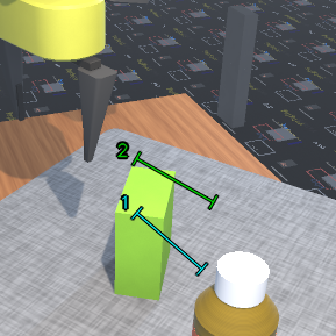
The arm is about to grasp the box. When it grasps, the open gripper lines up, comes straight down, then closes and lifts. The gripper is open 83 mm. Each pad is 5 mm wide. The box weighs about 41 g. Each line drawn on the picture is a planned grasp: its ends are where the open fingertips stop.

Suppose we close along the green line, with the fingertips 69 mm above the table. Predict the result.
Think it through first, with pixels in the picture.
Open fingertips: (136, 158) and (213, 202)
Way in: clear.
The fingers overlap it by 7 mm from their tips.
They meet a corner or a slope.
That's too steep for friction to hold.
Answer: It slips out as the fingers close.
